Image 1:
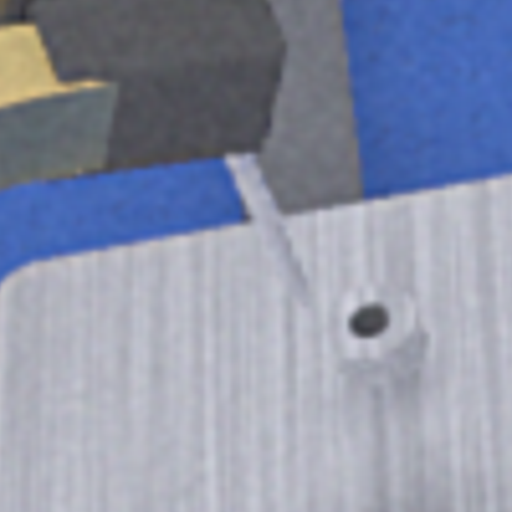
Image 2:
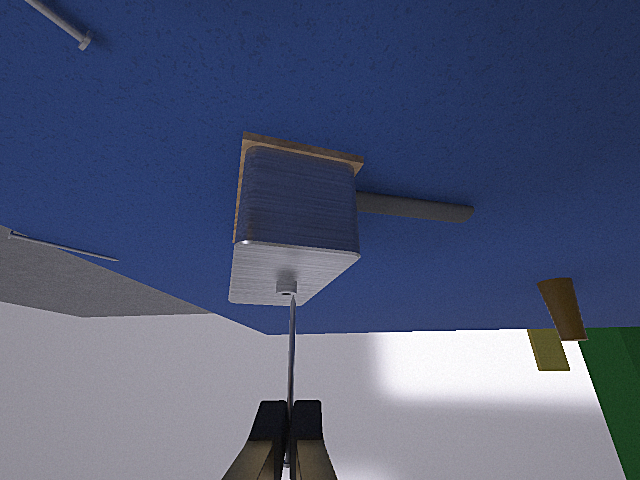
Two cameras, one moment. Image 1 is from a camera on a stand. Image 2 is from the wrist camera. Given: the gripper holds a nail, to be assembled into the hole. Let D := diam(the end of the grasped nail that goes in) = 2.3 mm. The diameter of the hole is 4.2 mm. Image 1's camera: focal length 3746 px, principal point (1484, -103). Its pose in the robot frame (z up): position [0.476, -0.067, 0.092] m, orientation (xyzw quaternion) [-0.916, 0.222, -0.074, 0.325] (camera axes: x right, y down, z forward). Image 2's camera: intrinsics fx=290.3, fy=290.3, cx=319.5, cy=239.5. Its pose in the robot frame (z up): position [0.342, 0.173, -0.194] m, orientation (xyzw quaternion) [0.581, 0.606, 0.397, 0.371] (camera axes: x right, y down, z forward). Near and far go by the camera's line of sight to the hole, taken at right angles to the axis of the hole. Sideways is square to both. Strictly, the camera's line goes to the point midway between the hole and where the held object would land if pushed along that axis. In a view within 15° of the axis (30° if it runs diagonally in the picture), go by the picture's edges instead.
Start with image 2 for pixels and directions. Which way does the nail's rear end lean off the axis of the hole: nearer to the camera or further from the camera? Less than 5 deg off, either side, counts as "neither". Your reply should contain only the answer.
neither
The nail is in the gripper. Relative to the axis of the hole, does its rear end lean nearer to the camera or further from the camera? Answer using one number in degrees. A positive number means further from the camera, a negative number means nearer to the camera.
0.4
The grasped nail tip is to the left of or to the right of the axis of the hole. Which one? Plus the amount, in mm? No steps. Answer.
Right, 3 mm
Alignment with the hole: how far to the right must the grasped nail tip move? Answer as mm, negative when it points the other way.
-3
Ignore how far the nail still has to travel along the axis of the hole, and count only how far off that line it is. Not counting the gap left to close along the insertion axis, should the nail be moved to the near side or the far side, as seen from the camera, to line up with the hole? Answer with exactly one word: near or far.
far
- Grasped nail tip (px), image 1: (307, 306)
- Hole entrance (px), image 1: (369, 321)
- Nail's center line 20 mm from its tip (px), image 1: (255, 192)
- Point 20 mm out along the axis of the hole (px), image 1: (319, 208)
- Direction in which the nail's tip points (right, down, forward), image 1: [0.00, 0.63, 0.78]
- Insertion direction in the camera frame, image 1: [0.01, 0.63, 0.78]
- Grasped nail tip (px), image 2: (293, 295)
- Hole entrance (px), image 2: (286, 294)
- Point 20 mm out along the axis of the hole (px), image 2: (284, 343)
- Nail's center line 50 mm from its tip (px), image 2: (289, 439)
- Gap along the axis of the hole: 2 mm
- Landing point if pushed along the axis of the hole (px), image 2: (293, 291)
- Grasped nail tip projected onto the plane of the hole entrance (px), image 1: (311, 315)
